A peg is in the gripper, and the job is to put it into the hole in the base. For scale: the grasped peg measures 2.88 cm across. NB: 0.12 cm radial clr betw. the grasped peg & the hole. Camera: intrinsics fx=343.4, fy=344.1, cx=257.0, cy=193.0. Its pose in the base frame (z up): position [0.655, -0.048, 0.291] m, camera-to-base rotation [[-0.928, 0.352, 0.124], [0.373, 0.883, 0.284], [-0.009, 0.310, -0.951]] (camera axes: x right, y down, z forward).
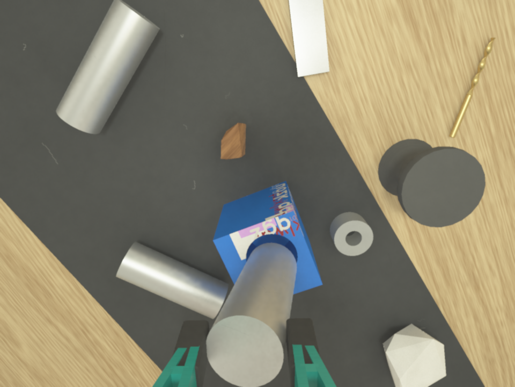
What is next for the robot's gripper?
Swing the peg's tail end 8.7 deg right and 7.8 deg away from the camera, pivoting on its tip. Shift the peg 2.3 mm toward the camera. Then push it straight in.
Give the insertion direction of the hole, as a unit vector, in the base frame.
[0.00, 0.00, -1.00]
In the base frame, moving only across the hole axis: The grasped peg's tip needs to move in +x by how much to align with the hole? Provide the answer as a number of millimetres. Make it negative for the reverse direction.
-0.8
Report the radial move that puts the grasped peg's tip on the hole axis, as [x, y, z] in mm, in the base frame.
[-0.8, -2.2, 0.0]
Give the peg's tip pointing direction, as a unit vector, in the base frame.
[-0.10, 0.18, -0.98]
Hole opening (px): [271, 257]
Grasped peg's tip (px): [272, 266]
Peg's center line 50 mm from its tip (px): [257, 310]
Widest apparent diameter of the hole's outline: 52 px
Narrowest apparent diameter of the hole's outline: 46 px
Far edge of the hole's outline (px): [273, 280]
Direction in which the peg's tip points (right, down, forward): [0.17, -0.18, 0.97]
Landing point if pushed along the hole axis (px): [271, 260]
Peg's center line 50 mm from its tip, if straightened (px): [275, 323]
